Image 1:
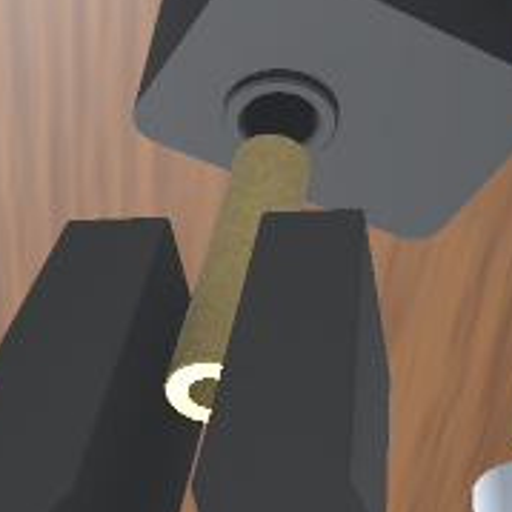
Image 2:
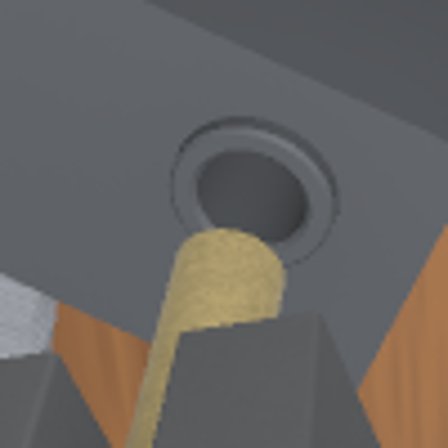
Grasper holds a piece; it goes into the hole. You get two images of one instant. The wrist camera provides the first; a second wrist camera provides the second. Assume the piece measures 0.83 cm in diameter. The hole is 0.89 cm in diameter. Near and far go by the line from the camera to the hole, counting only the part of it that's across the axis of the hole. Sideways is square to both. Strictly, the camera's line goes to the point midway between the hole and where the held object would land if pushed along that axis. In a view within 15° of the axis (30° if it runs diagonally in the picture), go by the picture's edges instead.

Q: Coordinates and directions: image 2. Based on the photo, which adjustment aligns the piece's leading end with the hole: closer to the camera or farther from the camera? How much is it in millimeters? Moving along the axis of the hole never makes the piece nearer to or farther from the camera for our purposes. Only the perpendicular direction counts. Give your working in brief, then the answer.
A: Image 2: tip at (229, 272), hole at (249, 202)
Image 1: tip at (273, 163), hole at (280, 123)
Let g be the gap along the axis, d the offset away from image 2's camera, and s the offset to the right in image 2
s ≈ 0.7 mm
In image 2 it looks 5.4 mm out along the axis: 0.62 g + 0.78 d = 5.4
In image 1 it looks 4.5 mm out along the axis: 0.69 g - 0.66 d - 0.29 s = 4.5
Solving: g = 7.6 mm, d = 0.9 mm
Answer: 0.9 mm closer
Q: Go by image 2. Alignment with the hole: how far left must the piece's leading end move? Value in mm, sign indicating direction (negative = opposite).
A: 0.7
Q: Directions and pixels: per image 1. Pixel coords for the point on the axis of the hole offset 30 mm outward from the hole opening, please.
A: (256, 340)
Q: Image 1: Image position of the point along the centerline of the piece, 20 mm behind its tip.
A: (236, 301)
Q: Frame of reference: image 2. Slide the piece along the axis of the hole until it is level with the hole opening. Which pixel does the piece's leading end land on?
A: (254, 214)
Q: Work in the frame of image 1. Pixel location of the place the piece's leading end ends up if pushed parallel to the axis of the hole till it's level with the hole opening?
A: (278, 116)
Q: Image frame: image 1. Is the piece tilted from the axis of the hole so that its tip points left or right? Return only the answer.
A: right
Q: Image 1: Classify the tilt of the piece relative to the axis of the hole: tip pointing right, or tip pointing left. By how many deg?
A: 6 degrees right
